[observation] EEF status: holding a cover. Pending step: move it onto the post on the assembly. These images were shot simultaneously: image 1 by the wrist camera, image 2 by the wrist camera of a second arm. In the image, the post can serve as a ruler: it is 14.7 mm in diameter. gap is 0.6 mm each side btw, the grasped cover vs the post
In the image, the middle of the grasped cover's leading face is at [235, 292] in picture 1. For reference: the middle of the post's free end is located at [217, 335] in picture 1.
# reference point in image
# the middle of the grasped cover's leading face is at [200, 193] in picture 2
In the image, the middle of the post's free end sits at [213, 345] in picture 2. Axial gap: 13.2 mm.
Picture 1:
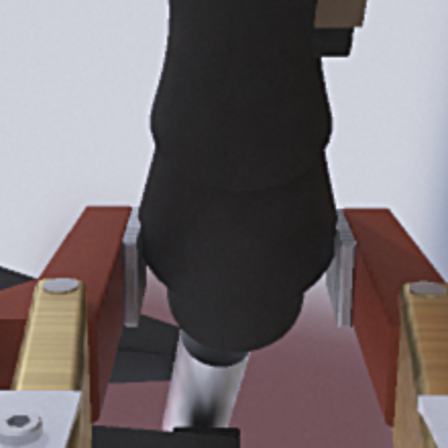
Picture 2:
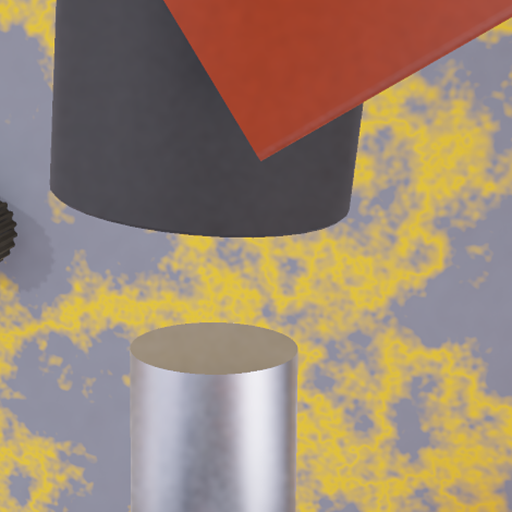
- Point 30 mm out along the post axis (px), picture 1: [240, 241]
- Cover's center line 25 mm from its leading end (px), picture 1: [237, 214]
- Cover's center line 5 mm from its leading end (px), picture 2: [204, 138]
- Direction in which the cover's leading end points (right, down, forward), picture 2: [-0.08, 0.97, 0.22]
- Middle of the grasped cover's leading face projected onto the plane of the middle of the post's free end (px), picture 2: [199, 339]
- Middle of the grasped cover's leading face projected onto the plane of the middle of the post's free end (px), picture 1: [225, 330]
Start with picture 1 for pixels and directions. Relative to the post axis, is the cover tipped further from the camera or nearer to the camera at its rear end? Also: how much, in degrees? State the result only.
6 degrees nearer
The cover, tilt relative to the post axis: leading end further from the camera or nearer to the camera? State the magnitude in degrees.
6 degrees further
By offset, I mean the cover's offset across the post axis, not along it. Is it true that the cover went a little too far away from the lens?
Yes
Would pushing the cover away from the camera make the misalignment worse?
Yes
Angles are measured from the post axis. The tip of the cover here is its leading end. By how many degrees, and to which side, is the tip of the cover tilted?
7° to the right
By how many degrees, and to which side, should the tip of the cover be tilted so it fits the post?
7° to the left
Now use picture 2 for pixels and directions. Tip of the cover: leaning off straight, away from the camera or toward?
Away
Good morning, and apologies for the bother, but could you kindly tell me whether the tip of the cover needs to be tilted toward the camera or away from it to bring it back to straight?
Toward
